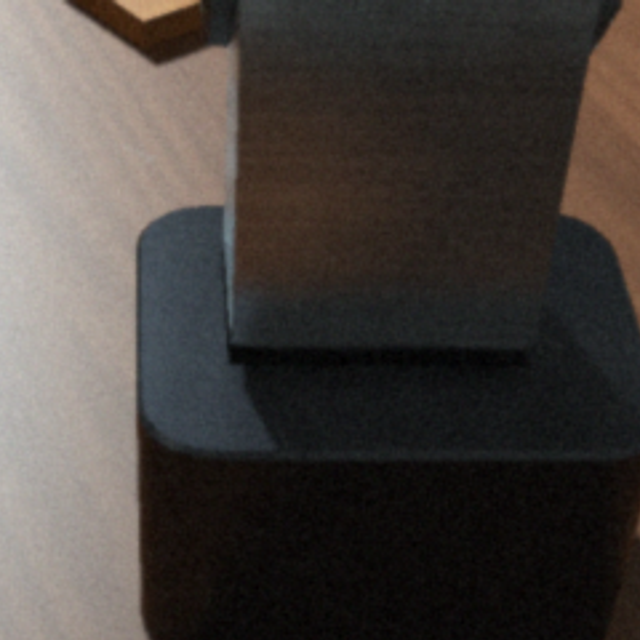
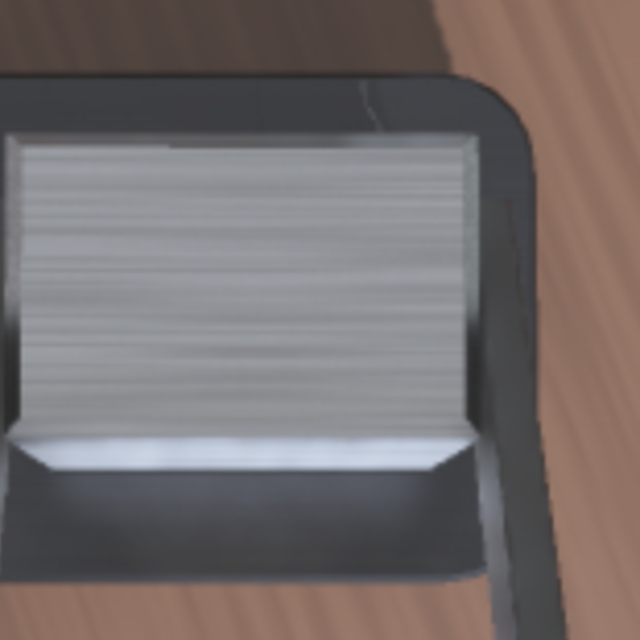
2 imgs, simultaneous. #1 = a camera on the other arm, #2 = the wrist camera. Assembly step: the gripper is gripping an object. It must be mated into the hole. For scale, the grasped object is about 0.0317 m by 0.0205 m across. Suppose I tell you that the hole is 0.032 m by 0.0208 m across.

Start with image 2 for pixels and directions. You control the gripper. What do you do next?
It's lined up and straight, so slide it straight in.
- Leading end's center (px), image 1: (373, 296)
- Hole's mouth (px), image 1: (371, 307)
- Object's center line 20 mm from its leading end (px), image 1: (391, 124)
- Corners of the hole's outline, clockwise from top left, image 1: (221, 249), (504, 253), (531, 367), (228, 365)
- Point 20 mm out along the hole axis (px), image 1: (389, 137)
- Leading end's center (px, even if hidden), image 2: (240, 349)
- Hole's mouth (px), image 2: (241, 350)
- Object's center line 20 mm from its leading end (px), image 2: (241, 322)
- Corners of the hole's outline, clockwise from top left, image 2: (56, 230), (427, 230), (429, 471), (54, 471)
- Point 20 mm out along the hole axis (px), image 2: (241, 324)
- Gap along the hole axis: 1.3 mm
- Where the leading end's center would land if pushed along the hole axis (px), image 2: (240, 350)
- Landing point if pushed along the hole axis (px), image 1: (372, 307)
